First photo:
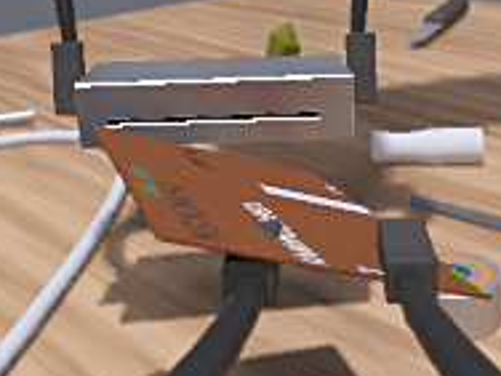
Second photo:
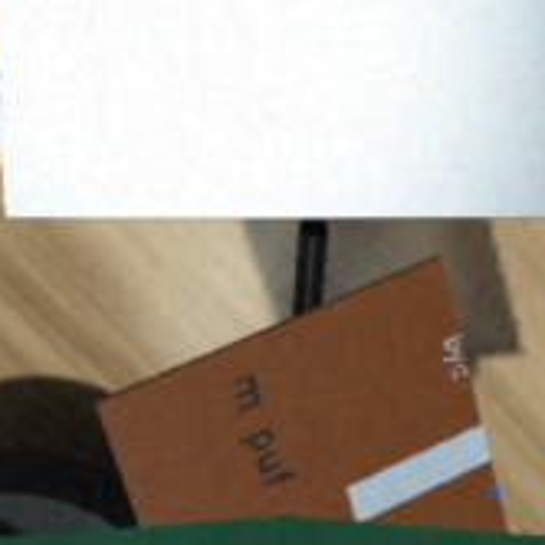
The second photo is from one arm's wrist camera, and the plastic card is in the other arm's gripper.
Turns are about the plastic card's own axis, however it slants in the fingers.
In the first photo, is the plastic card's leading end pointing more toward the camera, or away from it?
away
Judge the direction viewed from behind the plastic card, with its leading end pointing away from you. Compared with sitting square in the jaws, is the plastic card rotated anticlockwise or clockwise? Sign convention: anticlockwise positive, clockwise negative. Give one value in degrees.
-18
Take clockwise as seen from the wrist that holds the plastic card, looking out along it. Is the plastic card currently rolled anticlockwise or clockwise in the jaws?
clockwise
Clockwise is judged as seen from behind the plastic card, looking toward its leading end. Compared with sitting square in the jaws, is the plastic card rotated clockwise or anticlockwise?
clockwise
